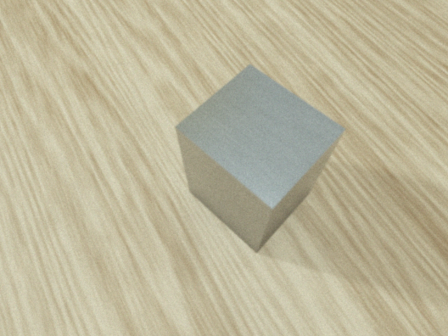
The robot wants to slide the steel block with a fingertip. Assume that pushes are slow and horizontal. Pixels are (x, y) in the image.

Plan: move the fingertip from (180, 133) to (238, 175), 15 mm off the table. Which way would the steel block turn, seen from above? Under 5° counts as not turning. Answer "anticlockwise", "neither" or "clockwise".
neither
